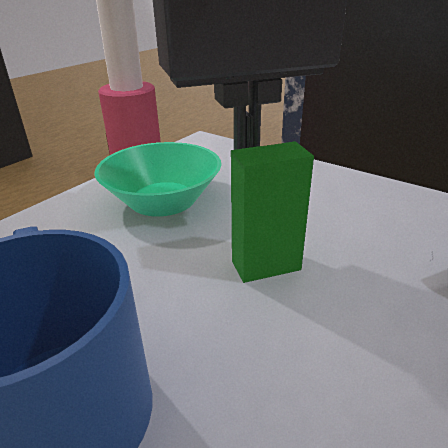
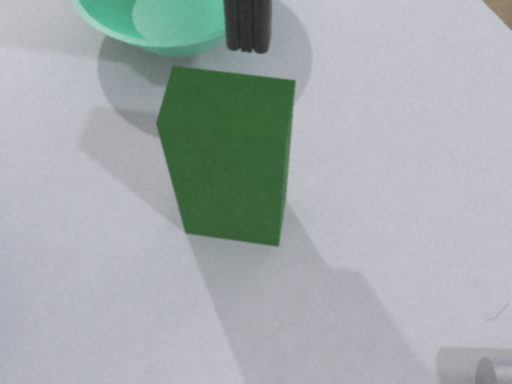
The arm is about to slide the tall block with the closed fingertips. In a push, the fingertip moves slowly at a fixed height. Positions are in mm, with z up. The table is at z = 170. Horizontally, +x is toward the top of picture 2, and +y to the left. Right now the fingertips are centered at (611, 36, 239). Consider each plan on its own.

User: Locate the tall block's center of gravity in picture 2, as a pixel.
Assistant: (232, 167)

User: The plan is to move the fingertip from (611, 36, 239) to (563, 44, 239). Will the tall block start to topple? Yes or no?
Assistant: Yes

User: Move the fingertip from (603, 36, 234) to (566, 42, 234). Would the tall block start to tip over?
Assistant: Yes.

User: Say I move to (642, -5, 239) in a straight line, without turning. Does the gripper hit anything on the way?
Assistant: No
